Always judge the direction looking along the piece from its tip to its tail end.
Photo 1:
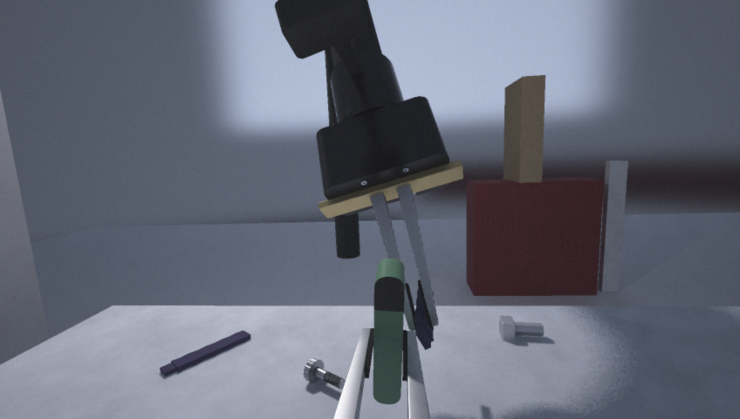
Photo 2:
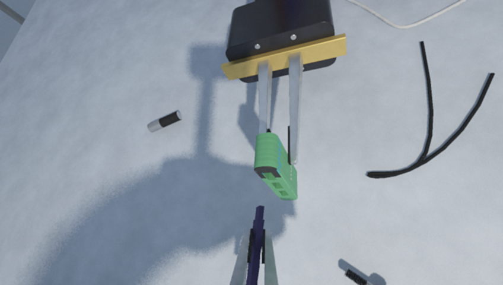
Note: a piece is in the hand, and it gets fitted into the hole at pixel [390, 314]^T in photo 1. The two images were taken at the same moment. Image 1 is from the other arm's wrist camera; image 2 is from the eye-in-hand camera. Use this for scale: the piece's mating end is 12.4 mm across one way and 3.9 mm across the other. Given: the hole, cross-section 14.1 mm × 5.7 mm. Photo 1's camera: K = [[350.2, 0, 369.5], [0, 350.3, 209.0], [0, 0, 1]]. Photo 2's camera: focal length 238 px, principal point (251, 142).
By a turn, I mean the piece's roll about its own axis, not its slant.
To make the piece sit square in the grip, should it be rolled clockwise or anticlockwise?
clockwise
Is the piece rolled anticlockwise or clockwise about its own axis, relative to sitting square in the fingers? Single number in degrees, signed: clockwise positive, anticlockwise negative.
-14
